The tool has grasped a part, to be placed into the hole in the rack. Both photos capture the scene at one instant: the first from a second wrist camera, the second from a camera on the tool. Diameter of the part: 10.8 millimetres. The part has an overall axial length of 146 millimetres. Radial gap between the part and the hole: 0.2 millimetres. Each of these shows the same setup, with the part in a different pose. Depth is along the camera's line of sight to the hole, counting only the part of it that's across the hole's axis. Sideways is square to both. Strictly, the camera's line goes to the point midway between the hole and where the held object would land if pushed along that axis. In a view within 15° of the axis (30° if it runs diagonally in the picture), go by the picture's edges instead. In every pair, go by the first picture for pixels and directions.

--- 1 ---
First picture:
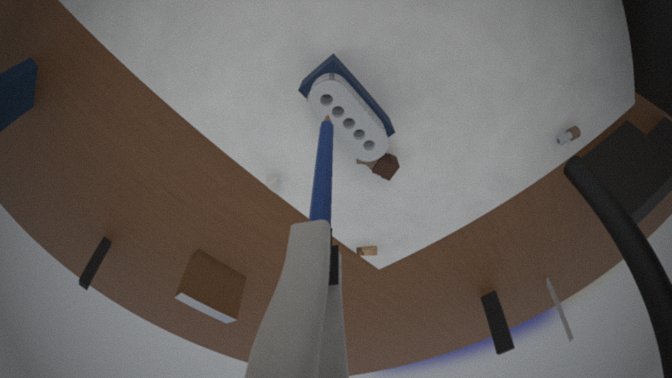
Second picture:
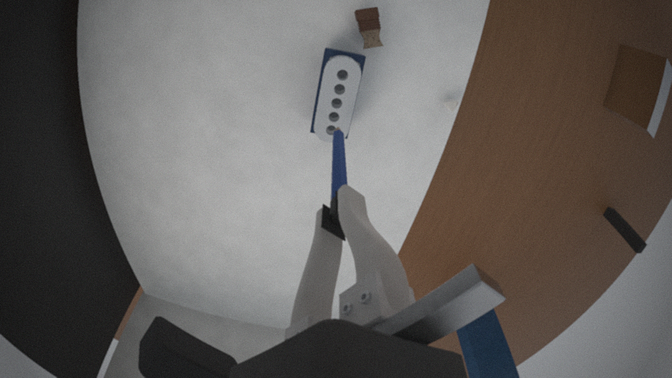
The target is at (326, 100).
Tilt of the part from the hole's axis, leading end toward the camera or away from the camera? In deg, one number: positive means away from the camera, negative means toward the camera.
0
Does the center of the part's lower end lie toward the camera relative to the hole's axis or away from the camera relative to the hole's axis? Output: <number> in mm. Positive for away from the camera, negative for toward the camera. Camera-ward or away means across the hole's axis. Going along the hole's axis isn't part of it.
9.7
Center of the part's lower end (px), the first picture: (327, 114)
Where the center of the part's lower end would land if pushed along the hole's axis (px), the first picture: (328, 110)

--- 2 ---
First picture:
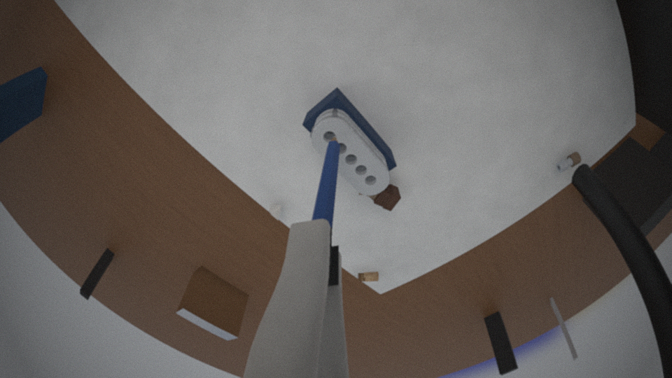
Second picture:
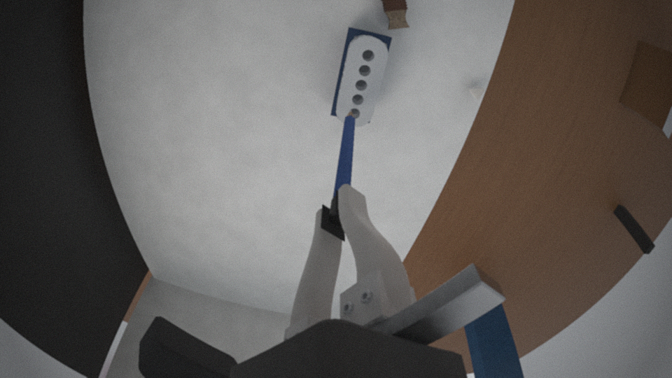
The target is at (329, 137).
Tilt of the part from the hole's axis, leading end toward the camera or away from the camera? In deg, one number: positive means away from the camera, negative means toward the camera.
4
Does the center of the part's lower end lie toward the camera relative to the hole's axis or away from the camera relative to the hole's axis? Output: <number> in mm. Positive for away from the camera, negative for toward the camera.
-1.3
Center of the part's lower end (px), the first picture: (335, 136)
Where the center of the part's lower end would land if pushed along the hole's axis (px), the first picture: (335, 136)

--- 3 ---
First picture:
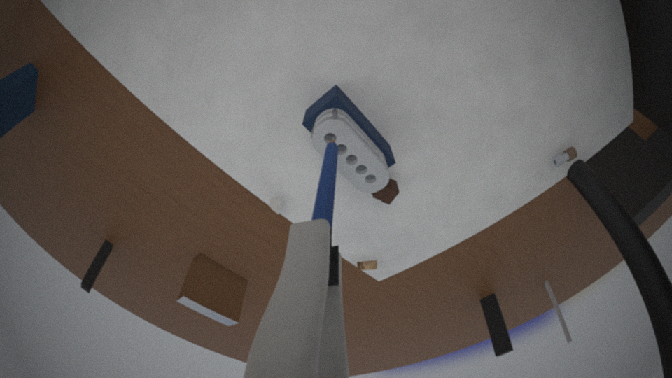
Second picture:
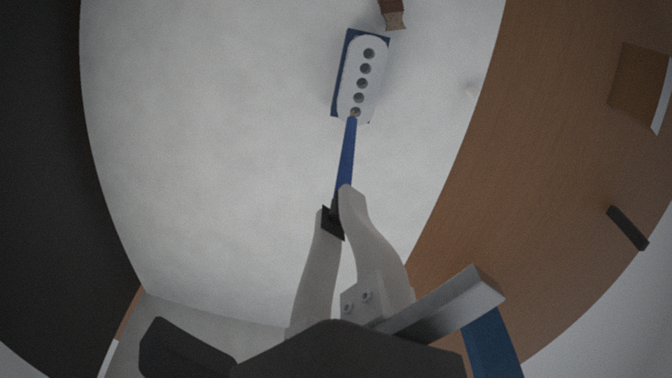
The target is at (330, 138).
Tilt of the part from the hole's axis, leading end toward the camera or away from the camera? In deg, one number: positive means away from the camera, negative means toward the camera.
9
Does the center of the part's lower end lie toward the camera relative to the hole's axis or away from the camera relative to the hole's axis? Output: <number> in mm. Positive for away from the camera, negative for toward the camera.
-1.2
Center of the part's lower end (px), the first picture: (333, 138)
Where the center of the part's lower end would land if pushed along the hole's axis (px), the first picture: (333, 137)

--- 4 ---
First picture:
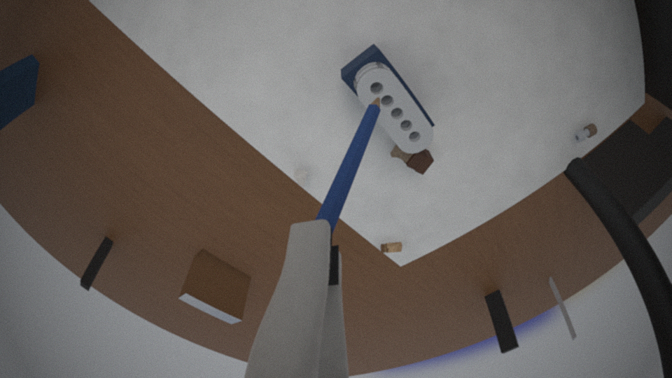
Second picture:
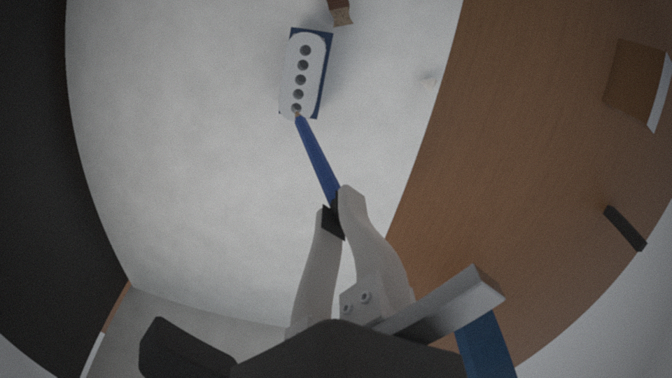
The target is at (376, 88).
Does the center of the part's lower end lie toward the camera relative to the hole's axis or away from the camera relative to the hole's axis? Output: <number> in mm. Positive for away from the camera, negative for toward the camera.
2.0
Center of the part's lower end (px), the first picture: (379, 95)
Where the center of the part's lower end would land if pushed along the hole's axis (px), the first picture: (377, 90)

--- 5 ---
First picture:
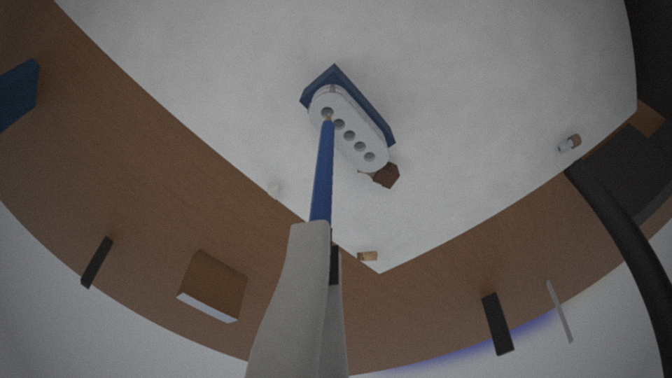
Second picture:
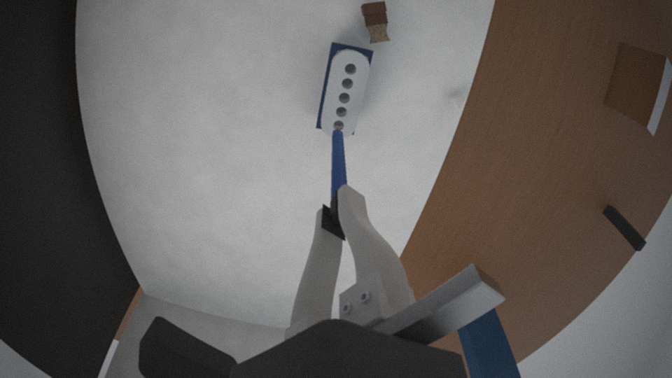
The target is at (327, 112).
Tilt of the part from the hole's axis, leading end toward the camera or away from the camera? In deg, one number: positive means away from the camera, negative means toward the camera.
0
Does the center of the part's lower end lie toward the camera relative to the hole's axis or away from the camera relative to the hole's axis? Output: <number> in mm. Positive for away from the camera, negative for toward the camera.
-0.7
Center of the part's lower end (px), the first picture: (329, 114)
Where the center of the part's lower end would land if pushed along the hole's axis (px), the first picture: (329, 112)

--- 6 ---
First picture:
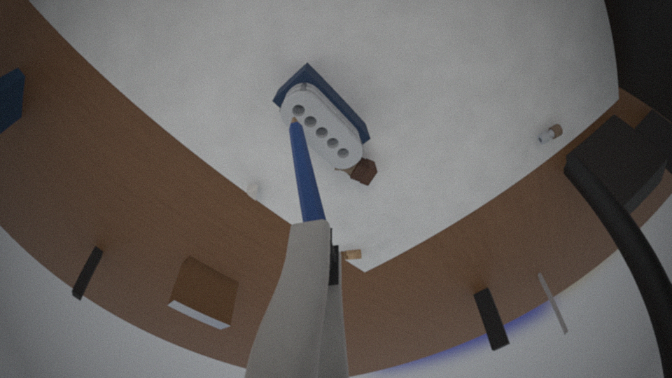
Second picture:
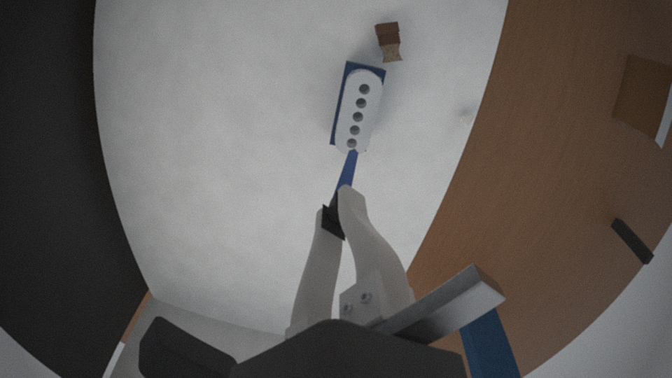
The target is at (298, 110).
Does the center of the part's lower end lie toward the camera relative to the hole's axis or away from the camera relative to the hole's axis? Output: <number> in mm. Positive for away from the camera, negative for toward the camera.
1.9
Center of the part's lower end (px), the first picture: (293, 116)
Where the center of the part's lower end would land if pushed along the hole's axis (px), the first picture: (294, 111)
